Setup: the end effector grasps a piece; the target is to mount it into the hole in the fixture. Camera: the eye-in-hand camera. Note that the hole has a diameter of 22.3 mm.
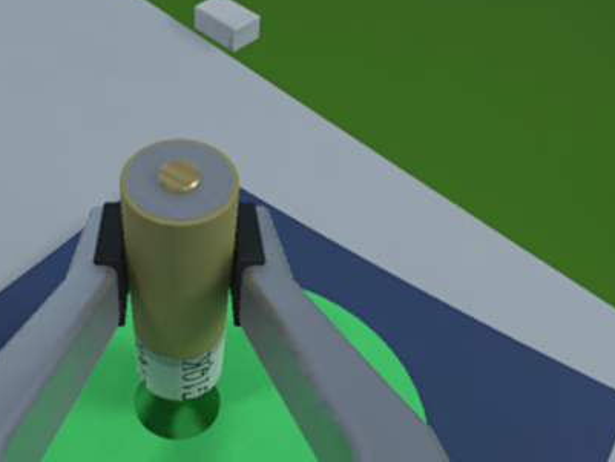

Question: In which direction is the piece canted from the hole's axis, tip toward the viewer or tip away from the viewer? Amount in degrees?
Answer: 0 degrees

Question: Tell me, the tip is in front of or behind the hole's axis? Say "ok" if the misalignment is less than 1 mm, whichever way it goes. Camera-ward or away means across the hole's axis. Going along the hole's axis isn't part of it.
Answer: Behind

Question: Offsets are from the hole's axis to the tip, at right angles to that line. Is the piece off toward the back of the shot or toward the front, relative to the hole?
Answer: Toward the back

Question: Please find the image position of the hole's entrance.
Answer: [177, 401]

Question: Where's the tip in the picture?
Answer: [179, 364]

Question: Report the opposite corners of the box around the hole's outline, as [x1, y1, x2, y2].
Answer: [134, 365, 220, 440]

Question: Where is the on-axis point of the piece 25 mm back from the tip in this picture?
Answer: [179, 313]

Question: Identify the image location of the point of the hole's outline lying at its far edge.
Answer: [177, 365]

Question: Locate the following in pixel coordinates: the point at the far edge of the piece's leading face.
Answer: [179, 329]

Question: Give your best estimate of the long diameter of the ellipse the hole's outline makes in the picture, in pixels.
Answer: 86

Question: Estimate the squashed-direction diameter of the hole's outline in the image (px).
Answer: 74

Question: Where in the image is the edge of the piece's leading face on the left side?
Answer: [137, 363]

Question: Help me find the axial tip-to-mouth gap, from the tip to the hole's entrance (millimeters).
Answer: 12

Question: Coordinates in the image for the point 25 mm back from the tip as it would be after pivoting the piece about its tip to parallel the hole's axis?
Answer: [179, 313]

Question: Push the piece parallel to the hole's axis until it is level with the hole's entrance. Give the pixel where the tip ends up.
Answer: [179, 383]

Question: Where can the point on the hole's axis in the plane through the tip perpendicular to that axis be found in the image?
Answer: [176, 382]
